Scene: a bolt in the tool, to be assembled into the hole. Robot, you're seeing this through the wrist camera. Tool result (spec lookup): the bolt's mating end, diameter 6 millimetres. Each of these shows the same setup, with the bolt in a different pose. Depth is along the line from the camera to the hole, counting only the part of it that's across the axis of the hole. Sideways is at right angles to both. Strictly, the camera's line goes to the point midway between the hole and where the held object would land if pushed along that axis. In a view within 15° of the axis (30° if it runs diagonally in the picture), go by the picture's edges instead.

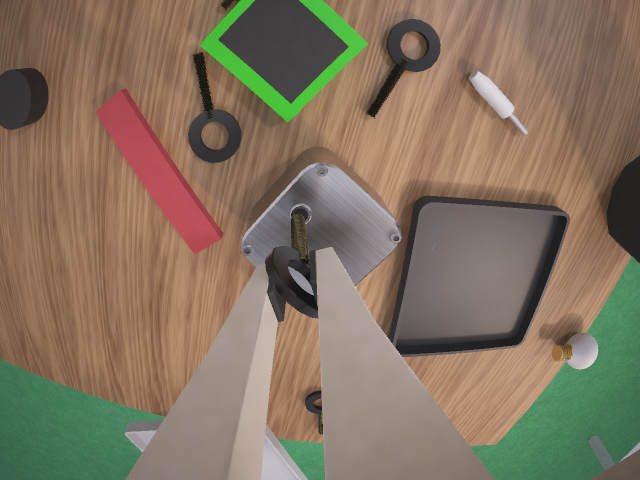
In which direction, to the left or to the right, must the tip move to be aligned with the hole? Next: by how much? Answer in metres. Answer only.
Right, 0.001 m
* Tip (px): x=297, y=219
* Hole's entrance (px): x=300, y=215
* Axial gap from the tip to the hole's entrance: 0.003 m

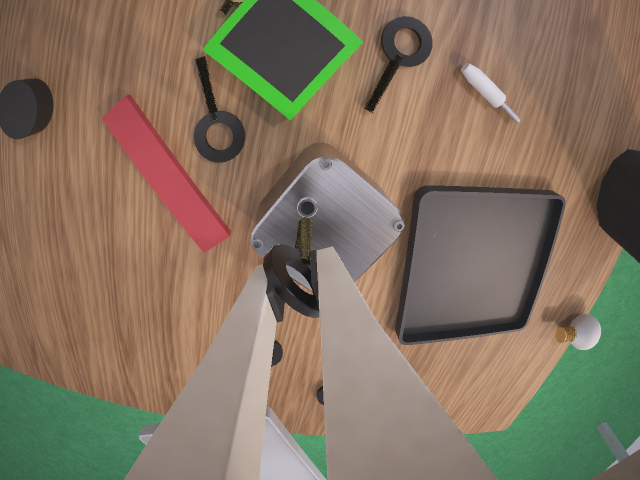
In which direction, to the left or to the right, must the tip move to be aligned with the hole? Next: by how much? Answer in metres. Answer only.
Right, 0.002 m
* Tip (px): x=305, y=223
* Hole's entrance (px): x=307, y=208
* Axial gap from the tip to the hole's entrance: 0.010 m

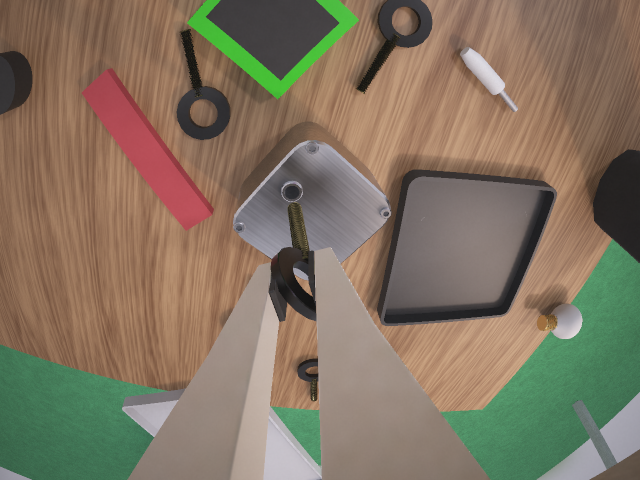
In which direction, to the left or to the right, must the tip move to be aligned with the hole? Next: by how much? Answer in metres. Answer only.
Left, 0.001 m
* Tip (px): x=294, y=207
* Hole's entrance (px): x=292, y=192
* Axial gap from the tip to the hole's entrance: 0.009 m

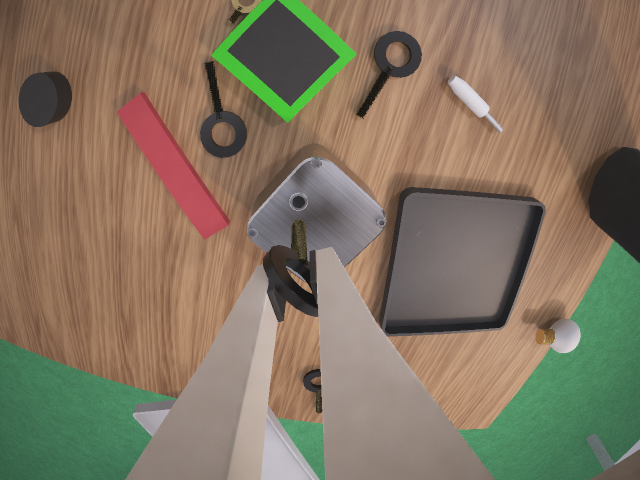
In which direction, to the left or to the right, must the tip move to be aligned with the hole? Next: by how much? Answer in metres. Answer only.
0.000 m
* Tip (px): x=298, y=225
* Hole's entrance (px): x=298, y=202
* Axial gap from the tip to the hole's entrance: 0.029 m

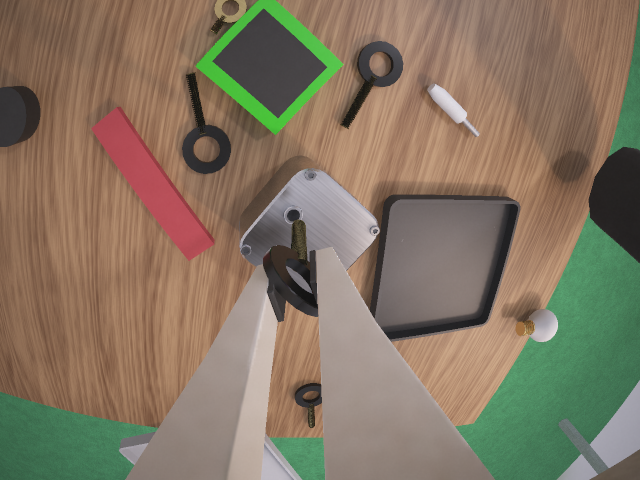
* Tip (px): x=298, y=225
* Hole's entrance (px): x=293, y=215
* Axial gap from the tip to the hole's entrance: 0.023 m

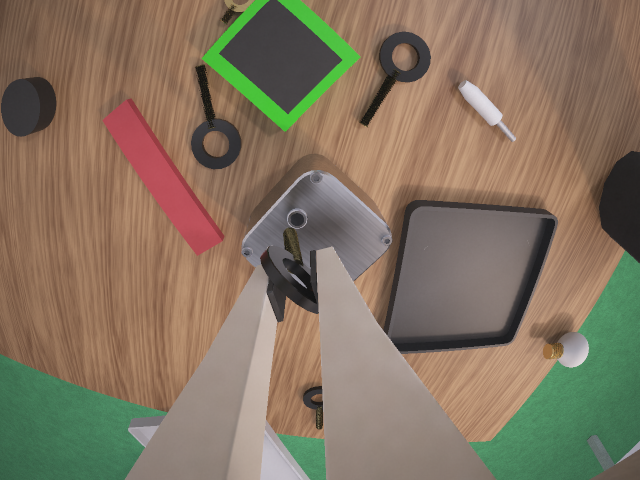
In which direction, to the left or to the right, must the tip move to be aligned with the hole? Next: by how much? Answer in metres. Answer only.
Right, 0.003 m
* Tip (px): x=290, y=233
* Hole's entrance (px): x=297, y=219
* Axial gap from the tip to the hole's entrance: 0.012 m

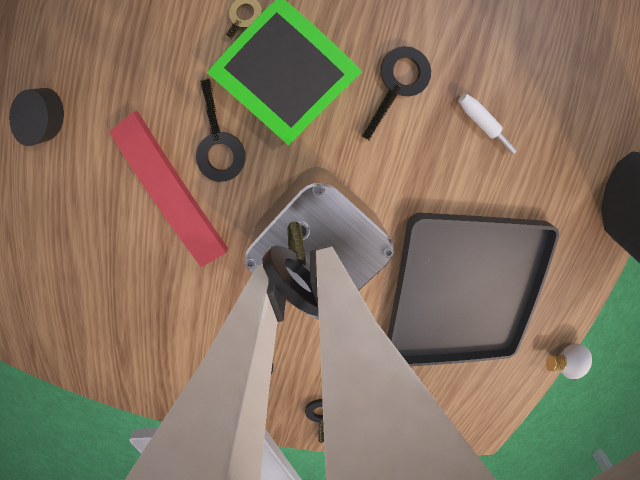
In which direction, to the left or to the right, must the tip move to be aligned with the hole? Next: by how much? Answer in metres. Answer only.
Right, 0.002 m
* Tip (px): x=294, y=227
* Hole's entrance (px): x=299, y=231
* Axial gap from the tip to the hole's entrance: 0.012 m

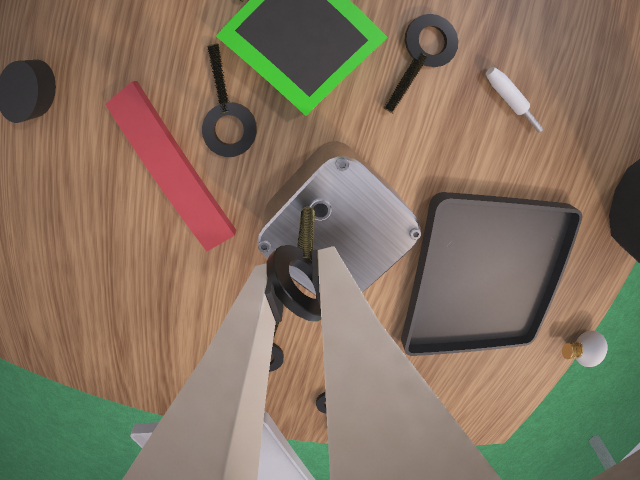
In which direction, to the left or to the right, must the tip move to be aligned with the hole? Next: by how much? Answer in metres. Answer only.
Right, 0.005 m
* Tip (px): x=308, y=212
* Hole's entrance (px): x=320, y=210
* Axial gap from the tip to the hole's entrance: 0.001 m
